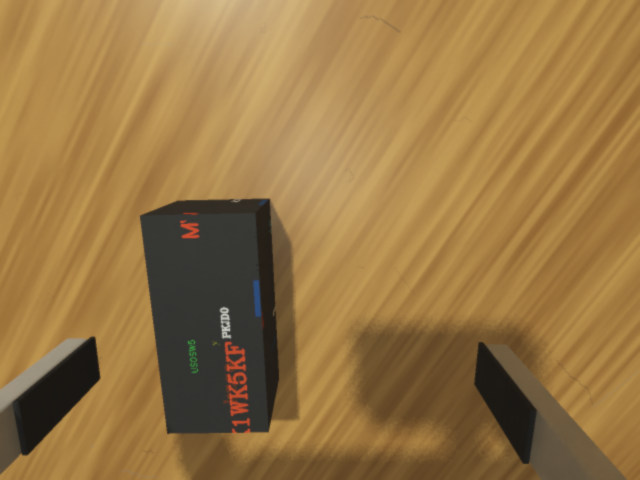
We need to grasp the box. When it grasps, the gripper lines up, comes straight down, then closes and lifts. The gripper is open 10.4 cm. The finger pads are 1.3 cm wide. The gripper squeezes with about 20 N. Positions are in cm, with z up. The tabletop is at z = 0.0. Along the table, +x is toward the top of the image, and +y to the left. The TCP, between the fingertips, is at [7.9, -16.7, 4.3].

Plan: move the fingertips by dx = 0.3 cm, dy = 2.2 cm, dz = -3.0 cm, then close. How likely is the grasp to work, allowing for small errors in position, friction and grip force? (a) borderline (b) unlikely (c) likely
c
